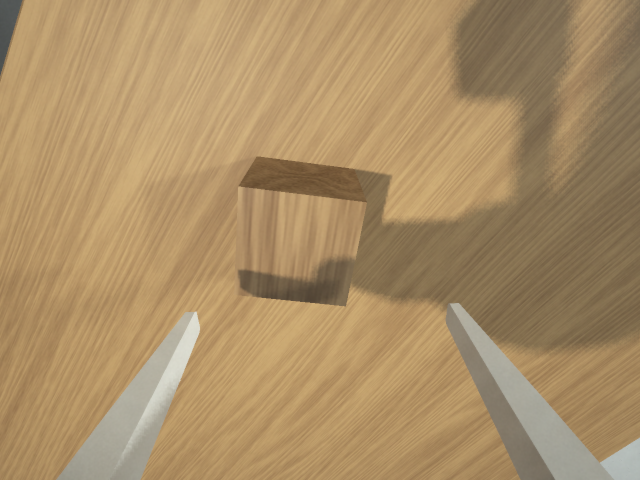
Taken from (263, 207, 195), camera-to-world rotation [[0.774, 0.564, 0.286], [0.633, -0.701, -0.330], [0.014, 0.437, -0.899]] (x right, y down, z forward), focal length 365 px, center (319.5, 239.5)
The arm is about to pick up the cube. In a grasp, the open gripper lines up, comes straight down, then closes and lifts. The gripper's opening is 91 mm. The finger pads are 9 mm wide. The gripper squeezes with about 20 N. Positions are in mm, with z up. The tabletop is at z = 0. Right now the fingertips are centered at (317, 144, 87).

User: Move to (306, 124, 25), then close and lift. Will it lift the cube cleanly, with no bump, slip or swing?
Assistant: Yes.
